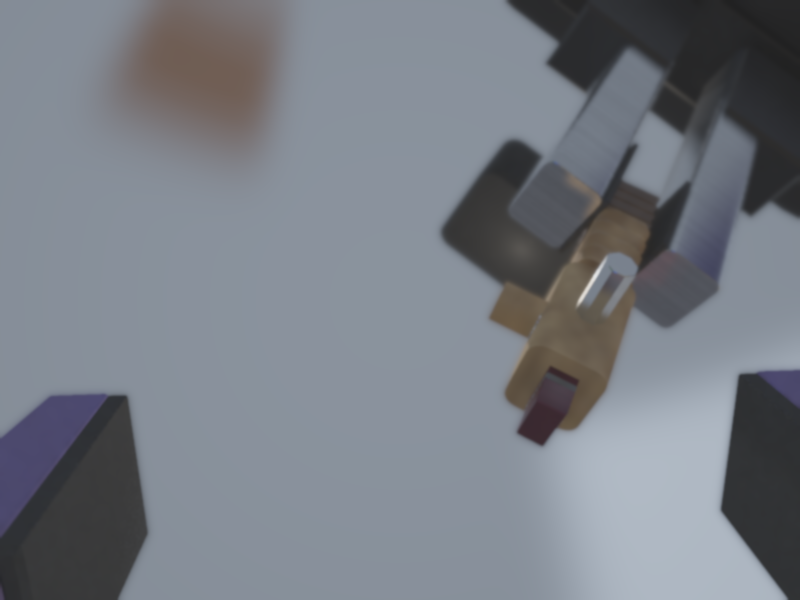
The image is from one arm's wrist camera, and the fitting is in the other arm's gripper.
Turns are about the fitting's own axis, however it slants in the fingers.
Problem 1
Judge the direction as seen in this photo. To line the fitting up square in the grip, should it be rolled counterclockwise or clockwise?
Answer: Clockwise

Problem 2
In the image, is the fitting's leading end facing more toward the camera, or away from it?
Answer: Toward
